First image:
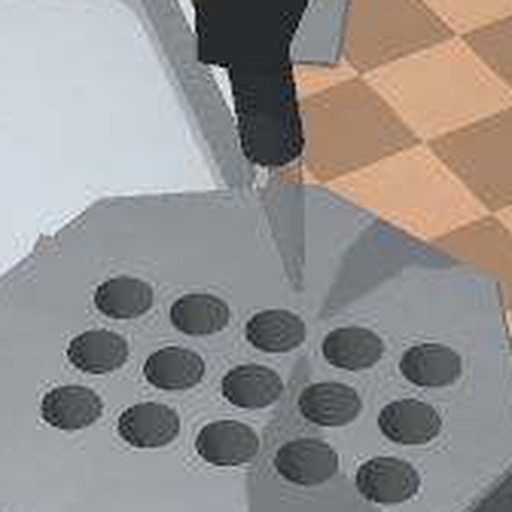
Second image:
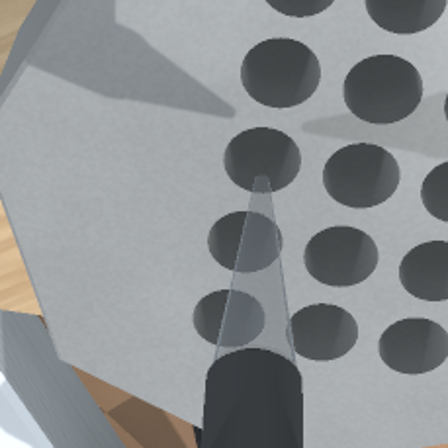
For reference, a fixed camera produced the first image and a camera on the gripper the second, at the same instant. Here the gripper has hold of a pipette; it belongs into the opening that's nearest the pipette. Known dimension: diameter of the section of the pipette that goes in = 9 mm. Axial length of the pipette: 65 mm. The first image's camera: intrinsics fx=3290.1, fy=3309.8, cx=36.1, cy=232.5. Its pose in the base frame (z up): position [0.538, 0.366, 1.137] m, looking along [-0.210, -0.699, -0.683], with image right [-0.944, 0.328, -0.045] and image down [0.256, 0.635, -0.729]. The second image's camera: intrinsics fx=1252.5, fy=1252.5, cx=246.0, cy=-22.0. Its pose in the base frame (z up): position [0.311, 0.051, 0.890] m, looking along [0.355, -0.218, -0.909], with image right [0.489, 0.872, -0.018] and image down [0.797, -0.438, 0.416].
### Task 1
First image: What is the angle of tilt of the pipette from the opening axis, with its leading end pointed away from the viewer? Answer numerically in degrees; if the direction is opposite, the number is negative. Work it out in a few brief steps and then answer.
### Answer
Leading end at (297, 289)
30 mm back along its center line: (273, 149)
If it were straight, that would be at (299, 152)
The difference has a component of 4.4 px away from the viewer
At about 4.24 px/mm, that's 4.4 / 4.24 = 1.0 mm
Its rear end leans asin(1.0 / 30) = 2° that way, so its leading end points toward the viewer
Final answer: -2
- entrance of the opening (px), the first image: (275, 331)
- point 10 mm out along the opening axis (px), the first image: (275, 287)
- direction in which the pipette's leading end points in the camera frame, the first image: [0.18, 0.75, 0.64]
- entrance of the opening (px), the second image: (262, 160)
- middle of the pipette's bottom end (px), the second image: (262, 180)
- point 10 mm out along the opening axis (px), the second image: (261, 204)
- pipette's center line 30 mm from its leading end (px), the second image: (254, 376)
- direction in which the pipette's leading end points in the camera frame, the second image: [0.04, -0.54, 0.84]
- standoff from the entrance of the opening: 10.1 mm
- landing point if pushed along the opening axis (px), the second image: (262, 136)
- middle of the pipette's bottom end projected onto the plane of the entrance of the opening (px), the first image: (297, 333)
